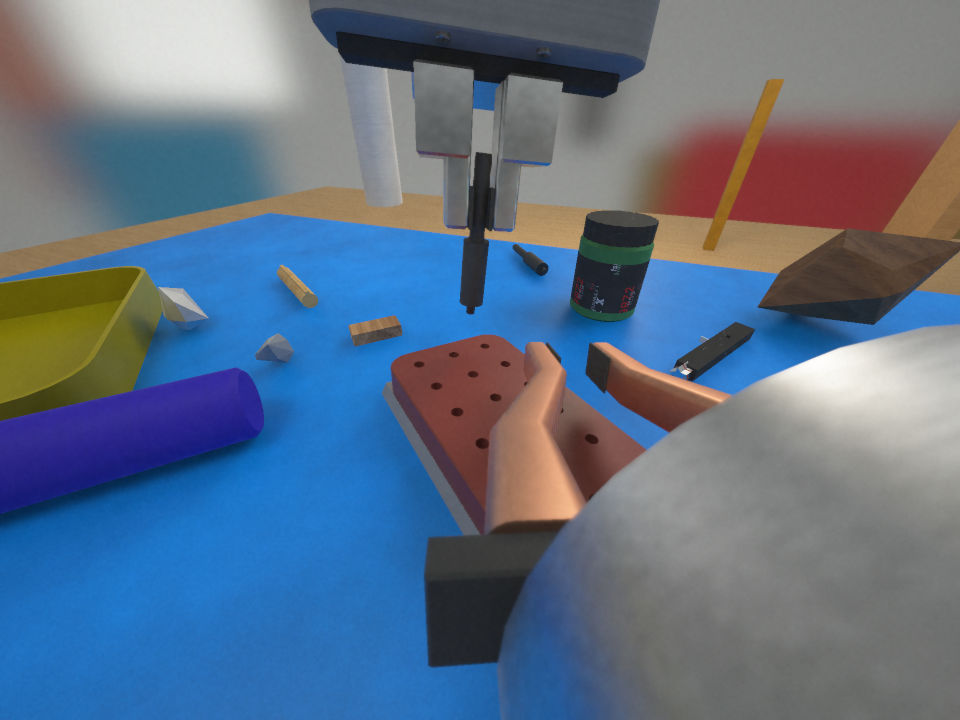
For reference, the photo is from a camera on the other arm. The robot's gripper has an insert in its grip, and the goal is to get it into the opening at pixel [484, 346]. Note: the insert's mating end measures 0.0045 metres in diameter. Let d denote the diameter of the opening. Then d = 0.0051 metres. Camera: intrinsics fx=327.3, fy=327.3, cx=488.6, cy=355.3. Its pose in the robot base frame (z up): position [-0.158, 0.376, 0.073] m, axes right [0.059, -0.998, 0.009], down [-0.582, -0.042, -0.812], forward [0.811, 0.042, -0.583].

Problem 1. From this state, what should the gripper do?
Move the insert 0.0090 m right and 0.0082 m closer to the camera. Then guide it straight in.

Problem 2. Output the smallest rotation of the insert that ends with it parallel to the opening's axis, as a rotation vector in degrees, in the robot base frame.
[-2, -1, 0]

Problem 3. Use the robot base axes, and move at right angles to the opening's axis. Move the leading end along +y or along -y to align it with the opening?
-y

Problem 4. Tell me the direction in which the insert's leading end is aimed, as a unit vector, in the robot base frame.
[-0.06, 0.10, -0.99]
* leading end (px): (470, 312)
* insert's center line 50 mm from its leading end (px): (478, 212)
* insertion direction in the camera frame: [-0.08, 0.84, 0.54]
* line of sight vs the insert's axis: 65°
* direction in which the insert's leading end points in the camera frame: [-0.11, 0.84, 0.53]
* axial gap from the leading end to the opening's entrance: 0.0152 m
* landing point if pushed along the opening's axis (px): (469, 337)
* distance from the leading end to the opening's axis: 0.0122 m
